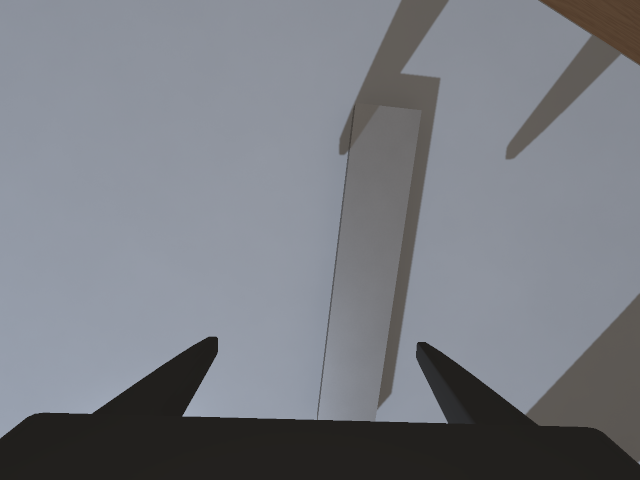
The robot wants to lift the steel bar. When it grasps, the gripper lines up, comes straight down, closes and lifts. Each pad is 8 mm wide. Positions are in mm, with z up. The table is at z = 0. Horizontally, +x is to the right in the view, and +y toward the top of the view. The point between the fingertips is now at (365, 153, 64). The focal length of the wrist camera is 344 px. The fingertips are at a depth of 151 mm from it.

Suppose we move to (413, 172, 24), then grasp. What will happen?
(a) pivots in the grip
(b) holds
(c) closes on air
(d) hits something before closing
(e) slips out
c

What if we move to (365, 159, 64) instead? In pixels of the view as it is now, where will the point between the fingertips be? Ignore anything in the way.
(317, 333)

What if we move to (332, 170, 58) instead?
(244, 305)

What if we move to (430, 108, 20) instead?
(428, 384)

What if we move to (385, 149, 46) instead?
(359, 338)

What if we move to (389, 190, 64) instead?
(375, 264)
